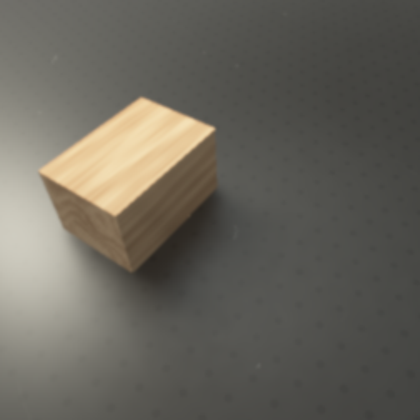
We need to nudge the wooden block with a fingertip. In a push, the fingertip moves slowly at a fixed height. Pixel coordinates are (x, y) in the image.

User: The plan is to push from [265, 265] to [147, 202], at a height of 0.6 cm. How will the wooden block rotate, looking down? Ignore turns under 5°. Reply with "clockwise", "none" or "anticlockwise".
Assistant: none
